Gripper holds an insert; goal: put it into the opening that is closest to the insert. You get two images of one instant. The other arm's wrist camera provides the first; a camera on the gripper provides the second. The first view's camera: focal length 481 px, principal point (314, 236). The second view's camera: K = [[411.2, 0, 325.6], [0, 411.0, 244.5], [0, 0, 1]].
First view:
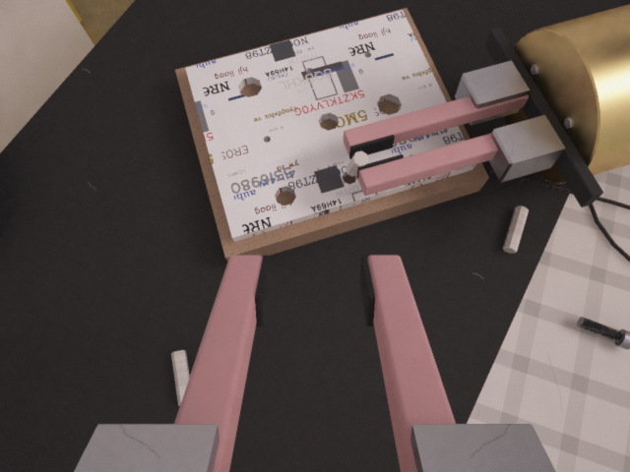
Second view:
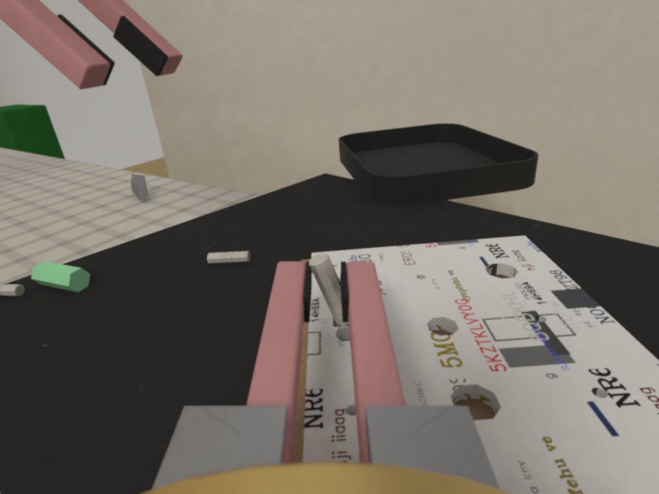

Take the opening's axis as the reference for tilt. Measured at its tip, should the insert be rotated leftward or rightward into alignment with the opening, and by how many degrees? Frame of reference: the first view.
Rightward, 6°

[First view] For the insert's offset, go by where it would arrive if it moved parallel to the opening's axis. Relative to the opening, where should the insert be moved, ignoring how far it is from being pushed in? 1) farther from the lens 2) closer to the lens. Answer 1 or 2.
2

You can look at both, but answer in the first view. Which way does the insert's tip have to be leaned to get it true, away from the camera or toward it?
Toward

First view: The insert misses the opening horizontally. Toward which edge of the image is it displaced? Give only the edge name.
right

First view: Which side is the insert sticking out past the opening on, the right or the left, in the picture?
right
